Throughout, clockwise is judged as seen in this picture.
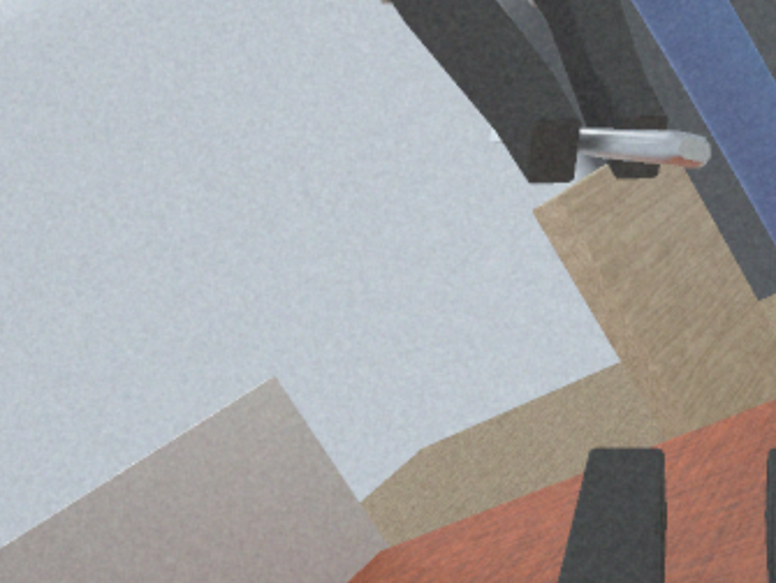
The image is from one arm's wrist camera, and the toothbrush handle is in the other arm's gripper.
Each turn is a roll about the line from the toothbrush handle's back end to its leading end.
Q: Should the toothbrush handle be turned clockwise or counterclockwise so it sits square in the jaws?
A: counterclockwise
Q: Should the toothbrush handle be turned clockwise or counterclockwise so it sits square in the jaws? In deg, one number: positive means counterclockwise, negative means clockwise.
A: 13
